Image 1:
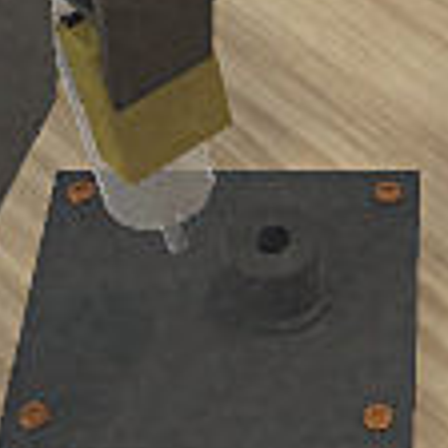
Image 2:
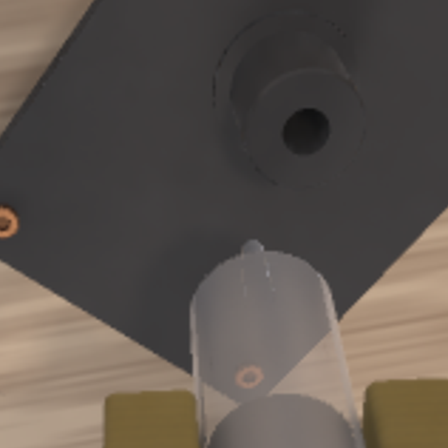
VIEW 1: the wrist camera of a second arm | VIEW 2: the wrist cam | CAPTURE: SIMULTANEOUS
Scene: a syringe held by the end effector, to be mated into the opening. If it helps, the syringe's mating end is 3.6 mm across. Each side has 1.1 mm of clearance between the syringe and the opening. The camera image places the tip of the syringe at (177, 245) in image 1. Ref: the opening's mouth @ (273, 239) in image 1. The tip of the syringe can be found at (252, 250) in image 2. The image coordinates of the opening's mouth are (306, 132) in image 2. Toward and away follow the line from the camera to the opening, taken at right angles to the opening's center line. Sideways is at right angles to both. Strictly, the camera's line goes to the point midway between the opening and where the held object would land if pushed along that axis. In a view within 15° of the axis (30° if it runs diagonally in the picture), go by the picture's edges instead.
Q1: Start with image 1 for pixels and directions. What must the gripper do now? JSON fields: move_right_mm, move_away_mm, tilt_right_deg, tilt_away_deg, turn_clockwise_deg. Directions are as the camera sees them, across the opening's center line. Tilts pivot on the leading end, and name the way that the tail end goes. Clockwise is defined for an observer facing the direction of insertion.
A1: {"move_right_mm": 15.1, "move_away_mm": -0.2, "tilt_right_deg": 3, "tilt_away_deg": -4, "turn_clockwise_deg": 0}

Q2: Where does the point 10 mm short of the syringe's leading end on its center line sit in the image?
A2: (164, 204)

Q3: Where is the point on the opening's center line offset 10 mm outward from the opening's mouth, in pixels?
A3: (267, 201)

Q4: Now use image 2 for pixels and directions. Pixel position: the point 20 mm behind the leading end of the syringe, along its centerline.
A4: (265, 344)

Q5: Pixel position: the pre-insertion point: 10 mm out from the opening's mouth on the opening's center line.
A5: (323, 169)

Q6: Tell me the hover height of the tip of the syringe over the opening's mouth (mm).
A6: 3.0

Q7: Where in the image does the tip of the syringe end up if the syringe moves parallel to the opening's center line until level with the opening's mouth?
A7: (248, 238)

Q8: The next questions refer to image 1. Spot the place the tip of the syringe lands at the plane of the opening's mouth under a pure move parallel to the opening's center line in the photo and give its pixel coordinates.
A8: (179, 256)
